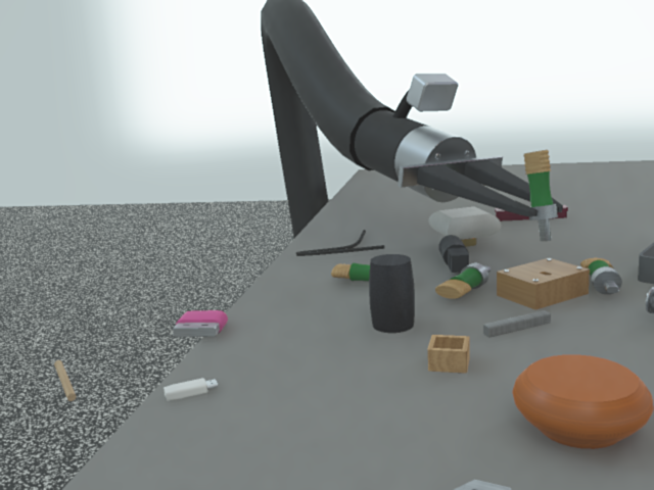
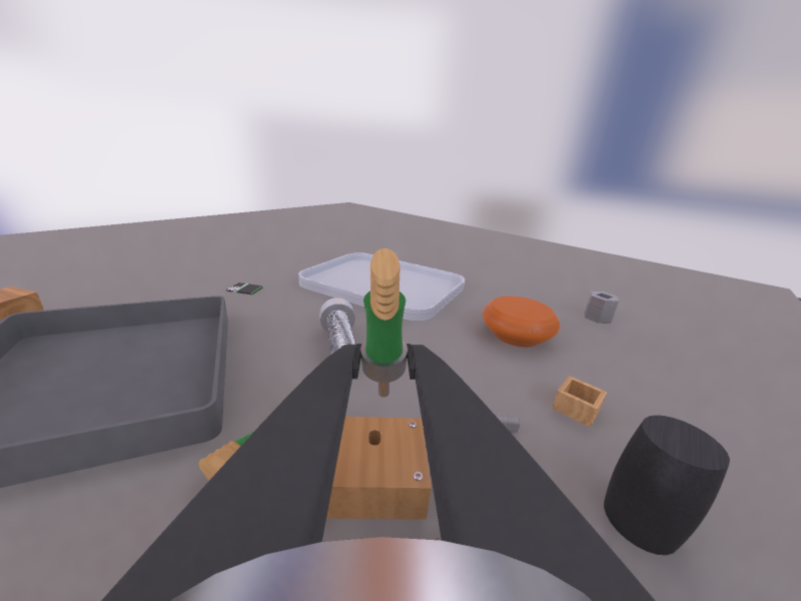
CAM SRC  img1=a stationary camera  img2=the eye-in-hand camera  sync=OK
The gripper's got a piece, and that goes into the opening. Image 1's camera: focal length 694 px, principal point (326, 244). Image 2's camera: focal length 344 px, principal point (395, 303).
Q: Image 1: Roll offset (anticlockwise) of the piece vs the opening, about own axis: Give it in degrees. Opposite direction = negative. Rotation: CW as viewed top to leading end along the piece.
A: 1
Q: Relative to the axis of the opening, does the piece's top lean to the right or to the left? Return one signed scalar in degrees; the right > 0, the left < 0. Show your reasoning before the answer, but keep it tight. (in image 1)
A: Leading end at (545, 240)
50 mm back along its center line: (538, 178)
If it were straight, that would be at (547, 178)
The difference has a component of 8.4 px to the left
At about 1.34 px/mm, that's 8.4 / 1.34 = 6.3 mm
Its top leans asin(6.3 / 50) = 7° that way, so its leading end points to the right
Answer: -7
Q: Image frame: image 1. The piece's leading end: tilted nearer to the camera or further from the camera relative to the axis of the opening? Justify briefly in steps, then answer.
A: If it were straight, the piece would be seen about 75° from end-on
It's seen about 85° from end-on
Its top leans 85 - 75 = 10° further from the camera, so its leading end points nearer to the camera
Answer: nearer
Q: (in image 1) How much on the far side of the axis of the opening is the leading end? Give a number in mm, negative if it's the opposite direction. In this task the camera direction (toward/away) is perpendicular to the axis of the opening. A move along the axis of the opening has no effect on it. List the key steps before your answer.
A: Image 1: leading end at (545, 240), opening at (545, 273)
Image 2: leading end at (383, 389), opening at (374, 437)
Let g be the gap along the axis, d the offset away from image 1's camera, and s the offset to the right in image 1
s ≈ -0.3 mm
In image 1 it looks 25.9 mm out along the axis: 0.95 g + 0.31 d = 25.9
In image 2 it looks 21.9 mm out along the axis: 0.7 g - 0.5 d + 0.51 s = 21.9
Solving: g = 28.6 mm, d = -4.1 mm
Answer: -4.1
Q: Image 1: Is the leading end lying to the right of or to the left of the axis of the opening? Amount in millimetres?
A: left, 0.3 mm
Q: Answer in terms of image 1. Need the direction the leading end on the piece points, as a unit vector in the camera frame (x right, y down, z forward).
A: [0.13, 0.99, 0.05]
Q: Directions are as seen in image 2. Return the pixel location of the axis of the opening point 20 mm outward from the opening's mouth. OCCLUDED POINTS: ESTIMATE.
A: (376, 406)
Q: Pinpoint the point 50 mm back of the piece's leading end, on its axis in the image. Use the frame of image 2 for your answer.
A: (384, 308)
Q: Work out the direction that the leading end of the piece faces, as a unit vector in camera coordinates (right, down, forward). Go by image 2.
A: [-0.03, 0.80, 0.60]
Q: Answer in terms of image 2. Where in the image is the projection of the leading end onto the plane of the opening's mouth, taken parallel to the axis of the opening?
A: (381, 433)
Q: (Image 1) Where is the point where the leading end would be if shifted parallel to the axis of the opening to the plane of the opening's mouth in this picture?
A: (545, 274)
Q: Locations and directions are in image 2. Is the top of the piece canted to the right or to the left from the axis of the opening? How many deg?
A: left, 2°
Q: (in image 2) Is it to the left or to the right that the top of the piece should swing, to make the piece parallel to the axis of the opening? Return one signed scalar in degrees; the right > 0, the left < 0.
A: 2
